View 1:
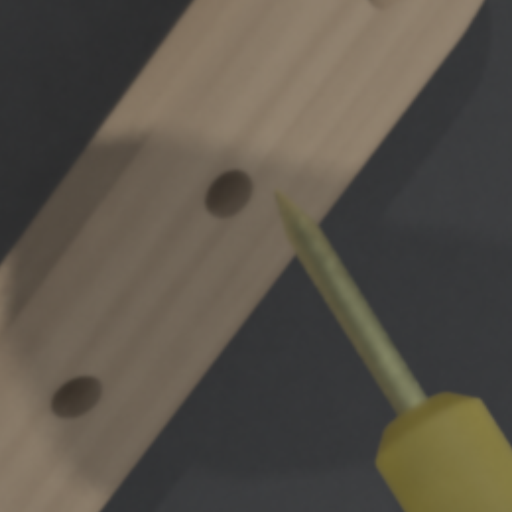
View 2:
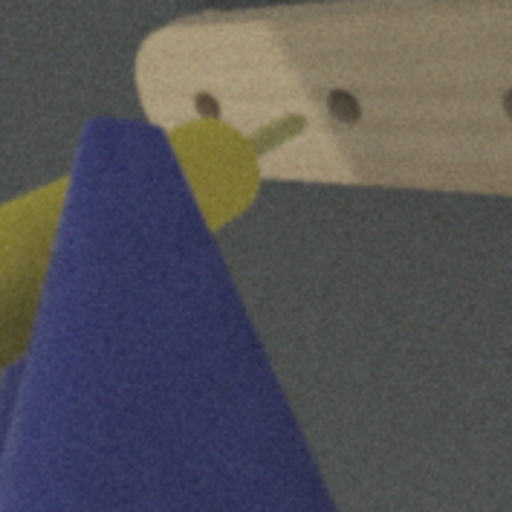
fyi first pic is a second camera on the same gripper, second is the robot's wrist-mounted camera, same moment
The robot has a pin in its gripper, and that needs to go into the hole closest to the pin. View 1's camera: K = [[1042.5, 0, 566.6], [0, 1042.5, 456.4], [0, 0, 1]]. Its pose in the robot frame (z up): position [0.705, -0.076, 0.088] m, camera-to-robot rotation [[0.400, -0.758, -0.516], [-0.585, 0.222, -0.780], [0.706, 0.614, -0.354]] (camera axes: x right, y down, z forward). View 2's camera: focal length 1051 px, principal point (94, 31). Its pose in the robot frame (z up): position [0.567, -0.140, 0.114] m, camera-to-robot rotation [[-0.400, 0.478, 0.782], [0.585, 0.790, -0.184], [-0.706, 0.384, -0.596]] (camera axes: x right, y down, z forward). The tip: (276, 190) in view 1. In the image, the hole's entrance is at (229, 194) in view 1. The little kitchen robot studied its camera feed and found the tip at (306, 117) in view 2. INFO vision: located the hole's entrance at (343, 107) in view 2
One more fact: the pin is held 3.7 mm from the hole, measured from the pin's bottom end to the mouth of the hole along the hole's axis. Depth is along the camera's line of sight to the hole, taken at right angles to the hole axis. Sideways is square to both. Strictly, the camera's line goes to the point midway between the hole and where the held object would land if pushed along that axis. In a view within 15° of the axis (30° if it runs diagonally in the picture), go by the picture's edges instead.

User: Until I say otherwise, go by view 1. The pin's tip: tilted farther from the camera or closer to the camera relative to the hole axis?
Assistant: closer

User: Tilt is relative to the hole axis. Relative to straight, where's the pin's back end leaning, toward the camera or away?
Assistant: It's leaning away from the camera.

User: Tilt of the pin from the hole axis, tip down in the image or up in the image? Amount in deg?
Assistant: up, 16.0 degrees

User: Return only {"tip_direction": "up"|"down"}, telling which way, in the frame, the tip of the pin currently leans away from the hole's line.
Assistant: {"tip_direction": "up"}
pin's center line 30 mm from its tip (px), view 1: (450, 467)
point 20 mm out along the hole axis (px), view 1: (367, 317)
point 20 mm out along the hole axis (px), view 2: (244, 182)
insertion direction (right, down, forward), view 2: [0.71, -0.38, 0.60]
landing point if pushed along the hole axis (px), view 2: (323, 104)
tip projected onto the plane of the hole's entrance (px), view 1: (251, 169)

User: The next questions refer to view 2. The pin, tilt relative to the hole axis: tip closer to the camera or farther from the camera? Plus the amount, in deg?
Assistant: farther, 21.7 degrees

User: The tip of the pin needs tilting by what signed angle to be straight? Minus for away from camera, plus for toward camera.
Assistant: +21.7°
